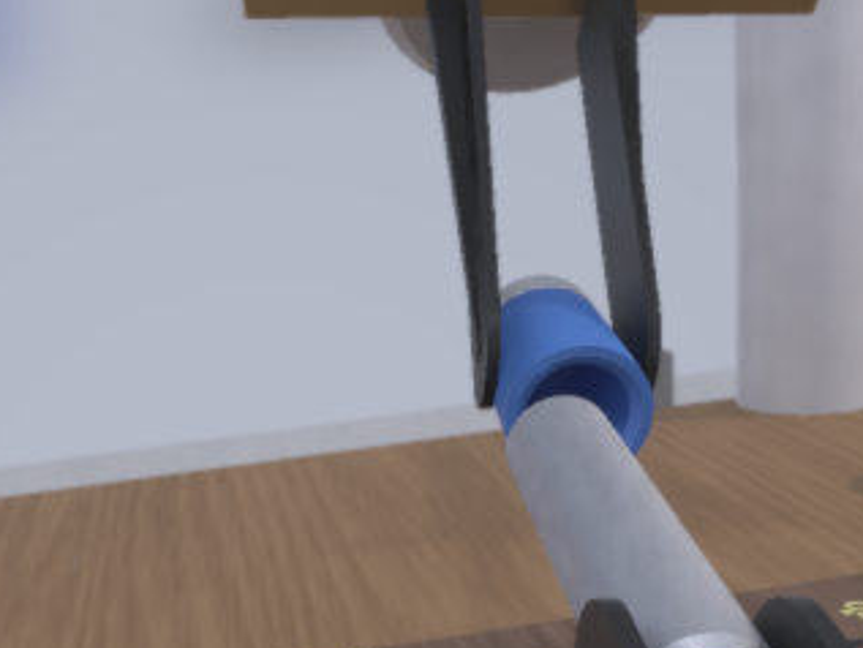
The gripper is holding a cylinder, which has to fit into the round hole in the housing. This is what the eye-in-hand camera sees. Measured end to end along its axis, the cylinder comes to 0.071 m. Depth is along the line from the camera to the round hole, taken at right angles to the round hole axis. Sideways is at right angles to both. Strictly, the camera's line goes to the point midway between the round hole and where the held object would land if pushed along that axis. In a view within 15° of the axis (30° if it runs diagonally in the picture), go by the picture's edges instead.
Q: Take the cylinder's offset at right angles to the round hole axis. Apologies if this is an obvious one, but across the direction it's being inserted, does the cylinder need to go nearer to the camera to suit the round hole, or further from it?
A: further
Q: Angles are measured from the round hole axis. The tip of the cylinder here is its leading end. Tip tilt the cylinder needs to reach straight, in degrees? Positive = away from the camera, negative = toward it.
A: -2°
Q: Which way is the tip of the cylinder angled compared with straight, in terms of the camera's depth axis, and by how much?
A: Away from the camera, 2°
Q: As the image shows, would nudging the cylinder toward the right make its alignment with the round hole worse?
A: No
